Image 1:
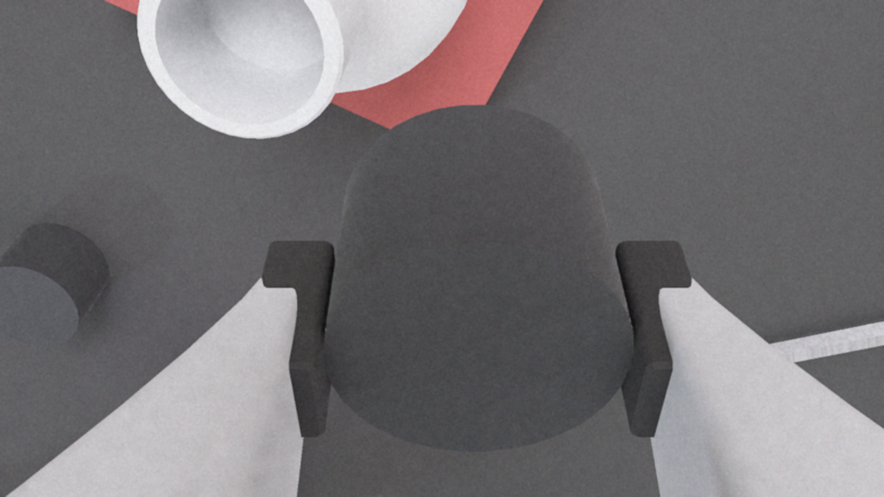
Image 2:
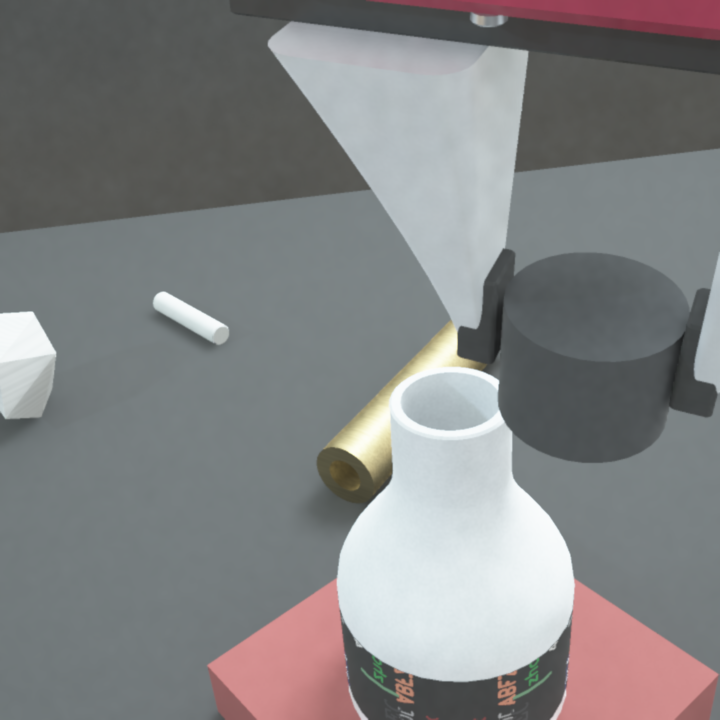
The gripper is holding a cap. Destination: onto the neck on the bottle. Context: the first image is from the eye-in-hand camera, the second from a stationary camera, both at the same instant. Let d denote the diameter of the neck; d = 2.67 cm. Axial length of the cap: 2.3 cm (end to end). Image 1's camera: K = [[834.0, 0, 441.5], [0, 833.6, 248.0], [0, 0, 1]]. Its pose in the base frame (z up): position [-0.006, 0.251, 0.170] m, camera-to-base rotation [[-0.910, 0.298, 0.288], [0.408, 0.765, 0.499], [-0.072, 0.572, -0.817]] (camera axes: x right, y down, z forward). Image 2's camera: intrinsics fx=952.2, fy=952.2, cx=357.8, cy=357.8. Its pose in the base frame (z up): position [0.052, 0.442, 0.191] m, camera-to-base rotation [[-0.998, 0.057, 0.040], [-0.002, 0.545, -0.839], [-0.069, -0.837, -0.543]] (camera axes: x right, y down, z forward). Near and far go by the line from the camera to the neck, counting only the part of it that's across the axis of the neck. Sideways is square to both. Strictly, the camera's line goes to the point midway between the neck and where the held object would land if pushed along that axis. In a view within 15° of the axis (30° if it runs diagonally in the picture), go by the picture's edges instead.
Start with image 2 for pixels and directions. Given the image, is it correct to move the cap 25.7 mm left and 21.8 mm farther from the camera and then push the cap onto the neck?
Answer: Not yet. Tilt the cap's tail end 2° left and 7° farther from the camera, pivoting on its leading end. Then make that move, and push it straight on.
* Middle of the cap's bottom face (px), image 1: [471, 213]
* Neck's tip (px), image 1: [239, 47]
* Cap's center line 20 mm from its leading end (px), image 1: [477, 335]
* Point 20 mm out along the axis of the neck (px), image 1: [189, 116]
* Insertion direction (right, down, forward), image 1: [0.07, -0.57, 0.82]
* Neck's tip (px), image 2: [450, 400]
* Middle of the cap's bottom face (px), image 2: [581, 403]
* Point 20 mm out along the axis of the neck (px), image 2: [448, 320]
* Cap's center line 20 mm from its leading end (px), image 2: [593, 318]
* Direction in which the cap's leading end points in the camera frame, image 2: [0.05, 0.76, 0.64]
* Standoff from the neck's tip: 15.7 mm
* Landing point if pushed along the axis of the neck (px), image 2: [576, 469]
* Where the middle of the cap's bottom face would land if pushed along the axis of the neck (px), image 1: [476, 151]
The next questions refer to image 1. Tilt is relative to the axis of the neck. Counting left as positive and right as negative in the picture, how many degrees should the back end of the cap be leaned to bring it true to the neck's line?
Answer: 6°
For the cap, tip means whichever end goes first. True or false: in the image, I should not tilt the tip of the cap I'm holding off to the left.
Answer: True
